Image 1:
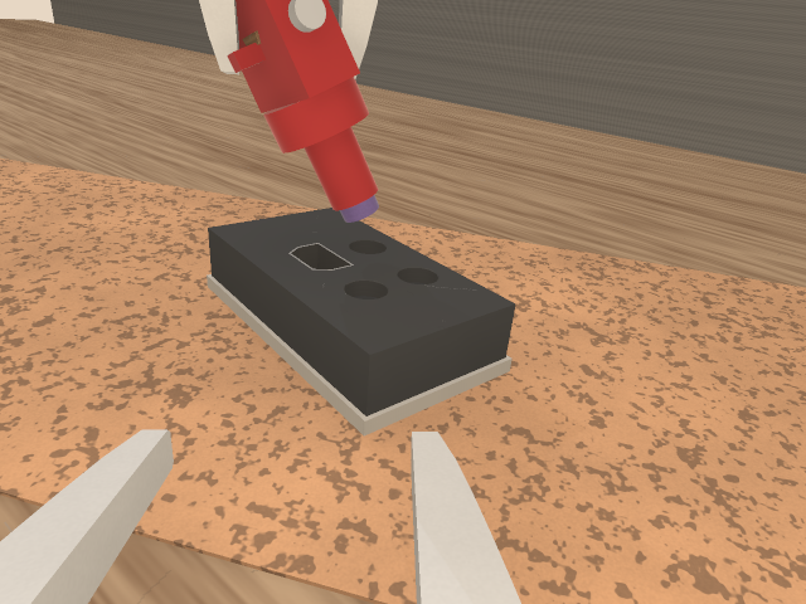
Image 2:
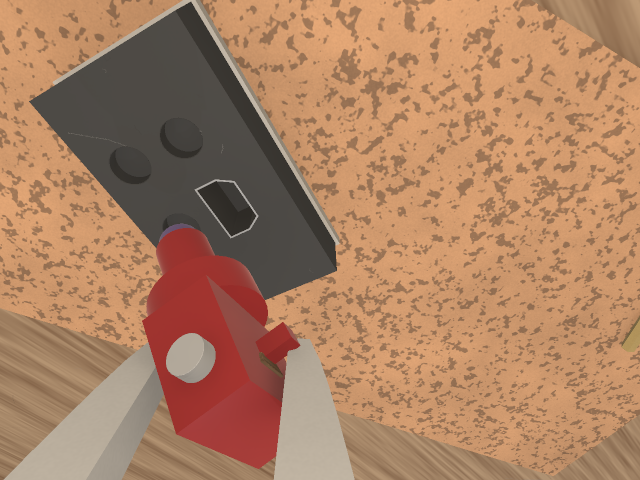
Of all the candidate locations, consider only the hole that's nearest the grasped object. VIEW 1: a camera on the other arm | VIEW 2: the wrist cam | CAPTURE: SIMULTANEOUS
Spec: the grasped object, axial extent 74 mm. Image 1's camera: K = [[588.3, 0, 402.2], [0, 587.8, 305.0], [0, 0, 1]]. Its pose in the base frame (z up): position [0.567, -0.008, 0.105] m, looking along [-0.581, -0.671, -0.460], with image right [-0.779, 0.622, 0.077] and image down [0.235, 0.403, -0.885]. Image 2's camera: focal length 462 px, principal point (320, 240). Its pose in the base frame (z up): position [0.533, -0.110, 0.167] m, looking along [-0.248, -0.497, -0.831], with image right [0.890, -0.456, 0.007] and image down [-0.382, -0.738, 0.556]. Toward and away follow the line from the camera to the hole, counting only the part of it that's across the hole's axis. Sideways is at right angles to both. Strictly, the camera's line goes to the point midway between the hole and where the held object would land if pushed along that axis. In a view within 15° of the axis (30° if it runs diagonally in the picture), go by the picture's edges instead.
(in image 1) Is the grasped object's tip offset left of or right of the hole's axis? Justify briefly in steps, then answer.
Tip at (362, 213), hole at (367, 246)
Gap along the axis ≈ 14.3 mm
Pushed straight in, it lands at (360, 252)
Its miss has a component of 7.2 px left
Scale that way ≈ 2.79 px/mm
Offset = 7.2 / 2.79 = 2.6 mm
Final answer: Left
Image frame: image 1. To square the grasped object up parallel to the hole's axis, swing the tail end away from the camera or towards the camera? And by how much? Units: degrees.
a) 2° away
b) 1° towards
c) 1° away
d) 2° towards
d
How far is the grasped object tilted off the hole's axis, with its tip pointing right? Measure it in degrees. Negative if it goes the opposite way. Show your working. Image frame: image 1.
Tip at (362, 213)
50 mm back along its center line: (296, 68)
If it were straight, that would be at (369, 56)
The difference has a component of 73.2 px left
At about 3.3 px/mm, that's 73.2 / 3.3 = 22.2 mm
Its tail end leans asin(22.2 / 50) = 26° that way, so its tip points right
Final answer: 26
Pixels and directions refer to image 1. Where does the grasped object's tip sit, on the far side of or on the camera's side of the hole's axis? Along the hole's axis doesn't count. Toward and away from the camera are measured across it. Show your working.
Image 1: tip at (362, 213), hole at (367, 246)
Image 2: tip at (178, 239), hole at (181, 229)
Let g be the gap along the axis, d the offset away from image 1's camera, and s the offset to the right in image 1
s ≈ -2.6 mm
In image 1 it looks 11.0 mm out along the axis: 0.93 g + 0.37 d = 11.0
In image 2 it looks 3.1 mm out along the axis: 0.59 g + 0.76 d + 0.27 s = 3.1
Solving: g = 14.2 mm, d = -6.0 mm
Final answer: Camera's side
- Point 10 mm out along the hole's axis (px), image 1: (369, 220)
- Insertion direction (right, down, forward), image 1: [-0.08, 0.88, 0.46]
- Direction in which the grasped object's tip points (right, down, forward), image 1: [0.37, 0.83, 0.42]
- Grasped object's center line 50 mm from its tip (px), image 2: (223, 350)
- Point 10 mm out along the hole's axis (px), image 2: (174, 245)
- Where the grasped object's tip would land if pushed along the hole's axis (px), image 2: (188, 217)
